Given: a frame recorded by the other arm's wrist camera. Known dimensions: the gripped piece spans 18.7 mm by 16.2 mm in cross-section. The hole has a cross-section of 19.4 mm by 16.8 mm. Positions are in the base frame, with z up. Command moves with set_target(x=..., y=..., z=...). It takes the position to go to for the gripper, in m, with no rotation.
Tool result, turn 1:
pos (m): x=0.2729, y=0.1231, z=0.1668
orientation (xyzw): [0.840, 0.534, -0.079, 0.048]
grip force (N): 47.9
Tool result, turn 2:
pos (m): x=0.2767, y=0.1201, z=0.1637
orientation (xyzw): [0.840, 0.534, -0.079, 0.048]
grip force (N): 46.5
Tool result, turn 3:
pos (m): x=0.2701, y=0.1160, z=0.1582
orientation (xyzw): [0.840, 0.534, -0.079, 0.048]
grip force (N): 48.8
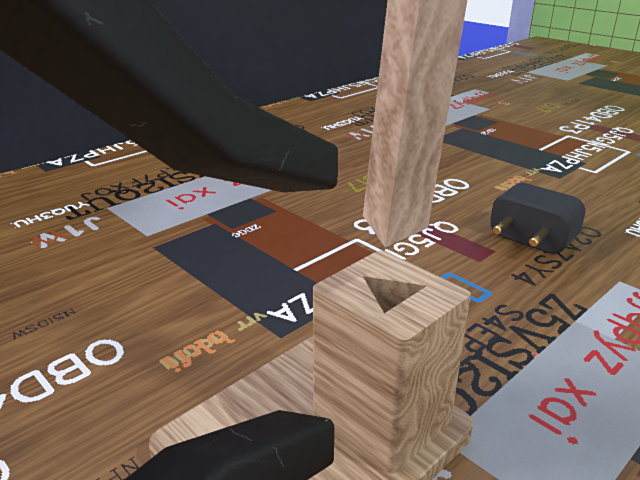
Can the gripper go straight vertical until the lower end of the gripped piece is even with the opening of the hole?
set_target(x=0.2701, y=0.1160, z=0.1397)
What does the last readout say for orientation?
[0.840, 0.534, -0.079, 0.048]
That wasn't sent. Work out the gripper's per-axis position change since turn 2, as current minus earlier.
x=-0.0066, y=-0.0041, z=-0.0055
